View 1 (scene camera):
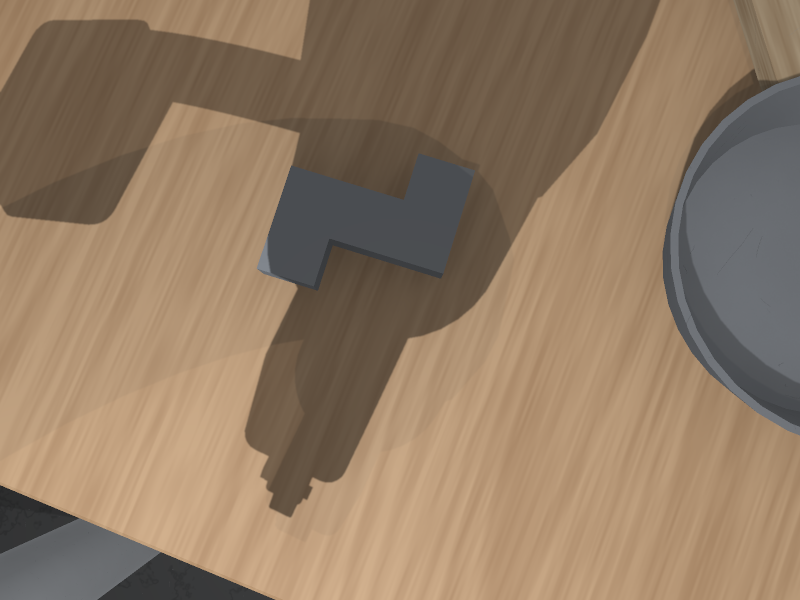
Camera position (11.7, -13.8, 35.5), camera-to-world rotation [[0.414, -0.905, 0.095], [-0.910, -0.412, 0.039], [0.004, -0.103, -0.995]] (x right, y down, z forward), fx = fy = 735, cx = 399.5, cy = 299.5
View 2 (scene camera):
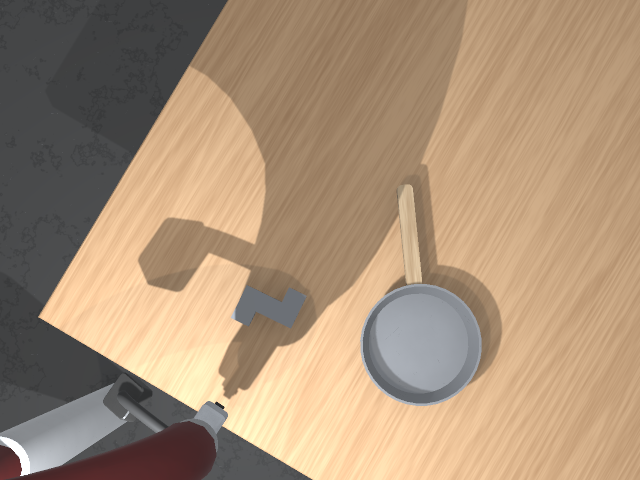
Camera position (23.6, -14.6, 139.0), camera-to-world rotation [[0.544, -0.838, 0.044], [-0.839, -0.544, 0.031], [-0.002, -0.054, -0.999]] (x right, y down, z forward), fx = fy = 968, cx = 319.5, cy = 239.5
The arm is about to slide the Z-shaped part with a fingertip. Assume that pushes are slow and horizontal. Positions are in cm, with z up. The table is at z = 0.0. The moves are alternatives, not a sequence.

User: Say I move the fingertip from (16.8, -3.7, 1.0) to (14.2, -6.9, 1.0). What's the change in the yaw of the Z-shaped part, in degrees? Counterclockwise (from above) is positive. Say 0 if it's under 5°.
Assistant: 21

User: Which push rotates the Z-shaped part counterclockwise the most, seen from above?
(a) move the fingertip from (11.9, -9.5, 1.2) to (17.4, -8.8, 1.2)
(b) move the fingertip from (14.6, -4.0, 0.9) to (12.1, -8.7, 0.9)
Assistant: (b)

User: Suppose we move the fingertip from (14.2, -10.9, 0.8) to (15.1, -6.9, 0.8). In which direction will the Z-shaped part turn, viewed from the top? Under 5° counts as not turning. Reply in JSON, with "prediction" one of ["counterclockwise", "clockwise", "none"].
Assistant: {"prediction": "clockwise"}

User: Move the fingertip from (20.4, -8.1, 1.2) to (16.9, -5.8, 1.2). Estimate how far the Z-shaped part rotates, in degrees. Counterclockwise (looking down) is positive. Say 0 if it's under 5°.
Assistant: 25

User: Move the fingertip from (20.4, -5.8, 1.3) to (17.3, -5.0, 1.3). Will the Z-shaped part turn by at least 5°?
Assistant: Yes.

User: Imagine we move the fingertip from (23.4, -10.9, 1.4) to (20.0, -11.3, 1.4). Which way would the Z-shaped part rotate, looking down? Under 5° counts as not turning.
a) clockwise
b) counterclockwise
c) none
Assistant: a

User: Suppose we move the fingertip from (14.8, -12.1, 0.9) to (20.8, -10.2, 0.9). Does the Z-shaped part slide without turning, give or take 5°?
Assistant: No.

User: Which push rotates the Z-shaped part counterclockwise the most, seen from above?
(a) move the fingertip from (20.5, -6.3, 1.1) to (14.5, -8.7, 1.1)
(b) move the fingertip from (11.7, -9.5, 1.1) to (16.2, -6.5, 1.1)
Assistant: (a)
